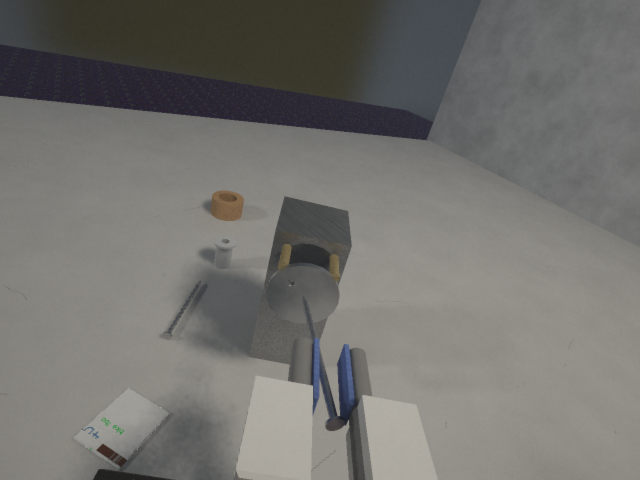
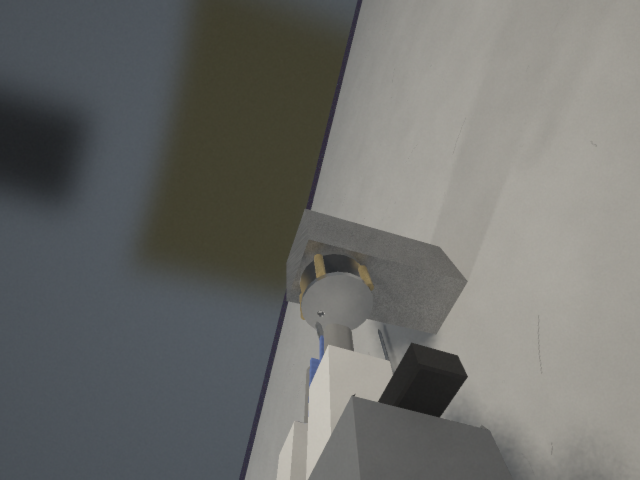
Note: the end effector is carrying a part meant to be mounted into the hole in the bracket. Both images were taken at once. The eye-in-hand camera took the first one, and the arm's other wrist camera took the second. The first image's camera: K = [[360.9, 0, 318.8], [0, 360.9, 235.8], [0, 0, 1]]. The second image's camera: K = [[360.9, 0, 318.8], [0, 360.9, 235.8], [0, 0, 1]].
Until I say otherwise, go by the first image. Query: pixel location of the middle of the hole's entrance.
x=291, y=283

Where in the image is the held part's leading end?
x=303, y=296

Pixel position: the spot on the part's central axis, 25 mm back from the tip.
x=313, y=338

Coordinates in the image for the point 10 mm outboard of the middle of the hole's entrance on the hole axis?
x=289, y=296

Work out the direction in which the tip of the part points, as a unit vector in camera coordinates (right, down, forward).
[-0.20, -0.53, 0.82]

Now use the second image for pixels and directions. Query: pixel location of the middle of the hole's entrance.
x=320, y=313

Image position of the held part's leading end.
x=316, y=321

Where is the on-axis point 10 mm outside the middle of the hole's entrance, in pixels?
x=322, y=326

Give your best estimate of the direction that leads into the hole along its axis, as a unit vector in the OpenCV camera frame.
[-0.08, -0.44, 0.89]

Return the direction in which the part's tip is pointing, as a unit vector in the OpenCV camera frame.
[-0.15, -0.23, 0.96]

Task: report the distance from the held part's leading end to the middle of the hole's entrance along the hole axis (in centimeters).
1.43 cm

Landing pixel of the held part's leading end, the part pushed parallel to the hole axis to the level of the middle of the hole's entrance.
x=314, y=303

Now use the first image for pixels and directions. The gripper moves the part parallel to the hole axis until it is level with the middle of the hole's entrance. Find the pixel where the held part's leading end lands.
x=305, y=277

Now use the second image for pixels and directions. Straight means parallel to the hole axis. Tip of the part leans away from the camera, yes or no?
Yes

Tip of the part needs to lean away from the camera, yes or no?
No

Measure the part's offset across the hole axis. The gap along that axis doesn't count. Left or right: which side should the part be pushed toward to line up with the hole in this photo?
right

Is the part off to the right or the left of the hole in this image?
The left

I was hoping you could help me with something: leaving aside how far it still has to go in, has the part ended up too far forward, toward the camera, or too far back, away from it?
forward

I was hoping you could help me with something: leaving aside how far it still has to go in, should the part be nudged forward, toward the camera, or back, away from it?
back

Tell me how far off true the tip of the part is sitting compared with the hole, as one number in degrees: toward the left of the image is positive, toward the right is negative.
5°

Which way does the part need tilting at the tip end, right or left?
Right

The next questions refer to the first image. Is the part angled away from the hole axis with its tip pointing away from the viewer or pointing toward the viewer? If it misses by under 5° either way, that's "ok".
ok

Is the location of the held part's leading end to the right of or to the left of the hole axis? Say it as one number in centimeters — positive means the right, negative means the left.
0.62

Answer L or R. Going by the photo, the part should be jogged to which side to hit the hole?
L

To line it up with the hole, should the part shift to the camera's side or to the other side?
the other side

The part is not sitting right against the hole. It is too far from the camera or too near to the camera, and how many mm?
Too near to the camera, by 4.4 mm.
